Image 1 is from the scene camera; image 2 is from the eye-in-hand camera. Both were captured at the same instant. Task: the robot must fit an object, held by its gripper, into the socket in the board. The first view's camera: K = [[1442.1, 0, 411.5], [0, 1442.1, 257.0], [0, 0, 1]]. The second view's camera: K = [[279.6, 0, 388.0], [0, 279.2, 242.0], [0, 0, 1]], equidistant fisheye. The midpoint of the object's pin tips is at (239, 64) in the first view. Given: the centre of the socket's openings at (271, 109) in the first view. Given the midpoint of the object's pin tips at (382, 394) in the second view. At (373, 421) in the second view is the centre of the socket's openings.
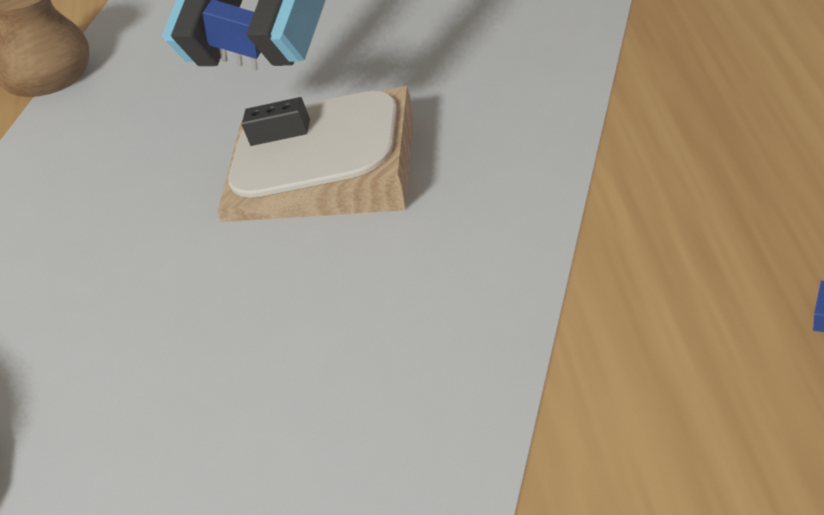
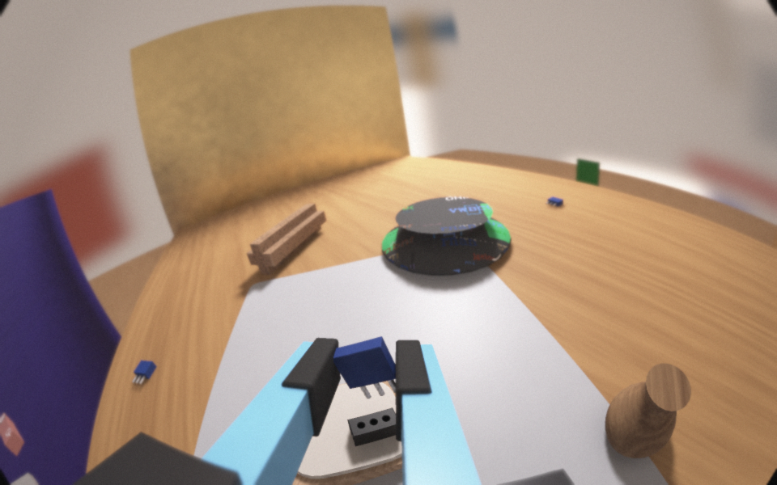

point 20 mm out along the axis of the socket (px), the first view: (249, 55)
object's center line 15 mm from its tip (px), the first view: (234, 29)
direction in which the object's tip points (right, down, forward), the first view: [0.01, 0.59, 0.81]
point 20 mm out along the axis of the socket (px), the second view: (370, 393)
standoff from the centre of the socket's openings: 17.9 mm
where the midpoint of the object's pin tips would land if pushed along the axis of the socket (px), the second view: (383, 419)
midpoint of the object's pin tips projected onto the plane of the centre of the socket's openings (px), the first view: (259, 111)
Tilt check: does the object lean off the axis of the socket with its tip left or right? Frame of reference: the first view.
left
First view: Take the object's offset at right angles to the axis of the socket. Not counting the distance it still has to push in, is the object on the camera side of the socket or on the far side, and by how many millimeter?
On the far side, 1.5 mm.
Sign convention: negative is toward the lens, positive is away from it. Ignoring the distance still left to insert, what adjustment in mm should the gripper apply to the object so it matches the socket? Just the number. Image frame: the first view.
-1.5
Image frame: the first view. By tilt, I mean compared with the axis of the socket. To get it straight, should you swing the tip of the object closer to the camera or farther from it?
closer
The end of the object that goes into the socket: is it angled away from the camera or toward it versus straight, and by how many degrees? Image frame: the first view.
Away from the camera, 20°
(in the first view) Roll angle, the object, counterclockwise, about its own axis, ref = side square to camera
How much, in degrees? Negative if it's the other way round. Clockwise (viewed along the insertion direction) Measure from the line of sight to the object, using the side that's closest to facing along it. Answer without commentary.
-32
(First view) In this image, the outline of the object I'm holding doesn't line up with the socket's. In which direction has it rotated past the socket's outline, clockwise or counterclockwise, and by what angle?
Clockwise, 21°.
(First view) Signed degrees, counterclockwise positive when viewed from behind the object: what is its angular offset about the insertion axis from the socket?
-21
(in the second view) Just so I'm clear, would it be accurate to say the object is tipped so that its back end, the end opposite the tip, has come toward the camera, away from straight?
No
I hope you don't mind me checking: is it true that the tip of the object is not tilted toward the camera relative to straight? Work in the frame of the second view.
No
